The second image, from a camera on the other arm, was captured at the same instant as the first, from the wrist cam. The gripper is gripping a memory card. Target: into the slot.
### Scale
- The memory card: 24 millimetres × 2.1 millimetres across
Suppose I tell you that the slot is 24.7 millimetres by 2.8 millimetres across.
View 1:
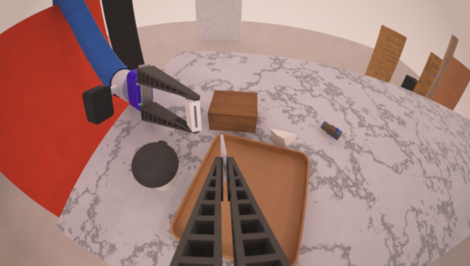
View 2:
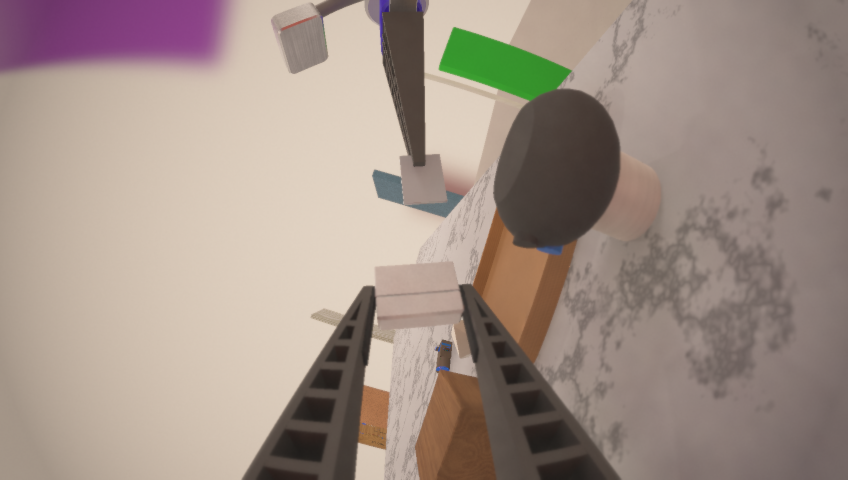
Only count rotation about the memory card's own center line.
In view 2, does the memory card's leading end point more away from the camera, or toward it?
toward
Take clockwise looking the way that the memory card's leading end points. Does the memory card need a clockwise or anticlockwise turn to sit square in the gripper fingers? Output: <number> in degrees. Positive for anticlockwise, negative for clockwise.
0.2
